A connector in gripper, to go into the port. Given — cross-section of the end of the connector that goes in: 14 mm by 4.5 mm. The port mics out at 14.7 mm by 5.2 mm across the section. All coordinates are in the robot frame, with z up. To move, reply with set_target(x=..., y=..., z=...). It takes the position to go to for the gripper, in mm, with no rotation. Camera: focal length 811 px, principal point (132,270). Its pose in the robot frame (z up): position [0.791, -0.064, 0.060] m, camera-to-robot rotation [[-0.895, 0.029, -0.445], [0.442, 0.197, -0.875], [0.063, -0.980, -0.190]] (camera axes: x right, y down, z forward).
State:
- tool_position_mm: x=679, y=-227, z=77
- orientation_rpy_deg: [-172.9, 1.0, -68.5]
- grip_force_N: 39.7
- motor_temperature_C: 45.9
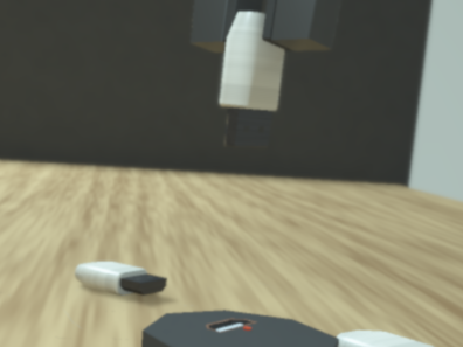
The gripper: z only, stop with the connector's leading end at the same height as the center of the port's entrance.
set_target(x=679, y=-227, z=34)
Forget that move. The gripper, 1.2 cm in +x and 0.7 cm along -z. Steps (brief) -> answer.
Now at x=679, y=-227, z=77
Move by x=12, y=0, z=-7
x: 679 + 12 = 691
y: -227 + 0 = -227
z: 77 - 7 = 70
Final answer: set_target(x=691, y=-227, z=70)
